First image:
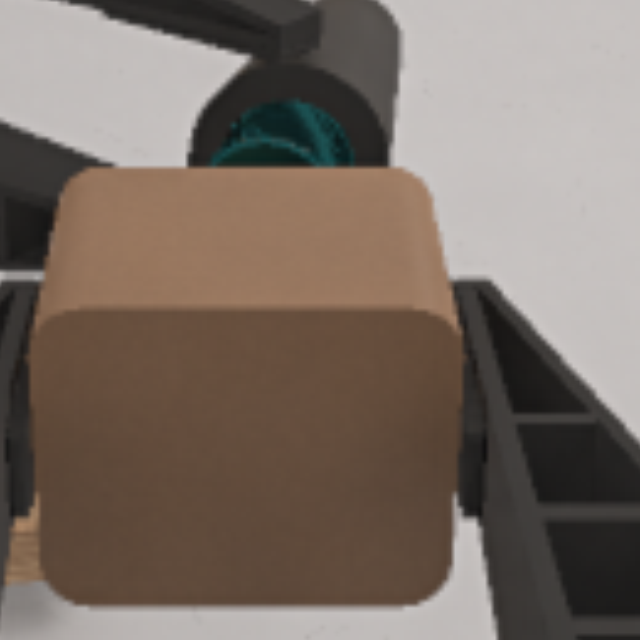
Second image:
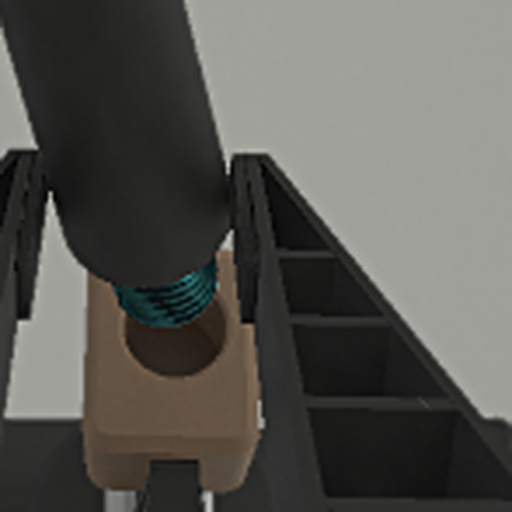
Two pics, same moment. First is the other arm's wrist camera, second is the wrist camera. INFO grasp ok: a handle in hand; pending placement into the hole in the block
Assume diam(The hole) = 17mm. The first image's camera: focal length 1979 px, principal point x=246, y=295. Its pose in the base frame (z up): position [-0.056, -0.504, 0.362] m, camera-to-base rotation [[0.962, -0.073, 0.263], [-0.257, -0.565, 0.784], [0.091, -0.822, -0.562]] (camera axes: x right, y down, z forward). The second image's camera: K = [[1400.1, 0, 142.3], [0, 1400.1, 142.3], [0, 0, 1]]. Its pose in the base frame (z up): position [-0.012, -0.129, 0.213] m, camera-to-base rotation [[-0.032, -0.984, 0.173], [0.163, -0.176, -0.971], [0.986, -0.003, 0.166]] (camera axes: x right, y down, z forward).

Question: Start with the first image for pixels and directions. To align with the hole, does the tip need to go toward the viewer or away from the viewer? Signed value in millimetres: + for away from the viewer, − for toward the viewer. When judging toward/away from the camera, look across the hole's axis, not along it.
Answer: -1.9

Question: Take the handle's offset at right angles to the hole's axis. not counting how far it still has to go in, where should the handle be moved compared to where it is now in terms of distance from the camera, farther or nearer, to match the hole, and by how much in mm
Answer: nearer, 1.9 mm

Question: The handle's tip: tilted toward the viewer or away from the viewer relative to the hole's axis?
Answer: Toward

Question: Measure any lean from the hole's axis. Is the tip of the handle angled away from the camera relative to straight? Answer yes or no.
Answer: no
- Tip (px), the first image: x=265, y=209
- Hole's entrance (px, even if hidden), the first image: x=276, y=289
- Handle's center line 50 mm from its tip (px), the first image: x=313, y=112
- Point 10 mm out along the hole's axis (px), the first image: x=275, y=245
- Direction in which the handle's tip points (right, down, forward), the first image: [-0.13, 0.30, -0.95]
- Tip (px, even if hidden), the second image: x=166, y=281
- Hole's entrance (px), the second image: x=175, y=326
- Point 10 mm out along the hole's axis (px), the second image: x=177, y=306
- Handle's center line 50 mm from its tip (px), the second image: x=112, y=86
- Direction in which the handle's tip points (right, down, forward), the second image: [0.14, 0.55, 0.83]
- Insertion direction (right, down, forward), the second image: [-0.01, 0.43, 0.90]
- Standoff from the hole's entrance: 23.3 mm
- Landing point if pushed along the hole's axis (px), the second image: x=163, y=330
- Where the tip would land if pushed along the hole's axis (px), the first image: x=267, y=307
